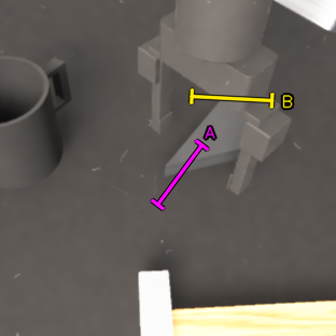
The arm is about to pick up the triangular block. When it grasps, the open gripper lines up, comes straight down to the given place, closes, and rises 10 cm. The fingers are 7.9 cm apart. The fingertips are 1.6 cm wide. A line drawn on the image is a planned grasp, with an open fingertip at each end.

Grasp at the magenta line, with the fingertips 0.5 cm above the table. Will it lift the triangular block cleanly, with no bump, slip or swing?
No.
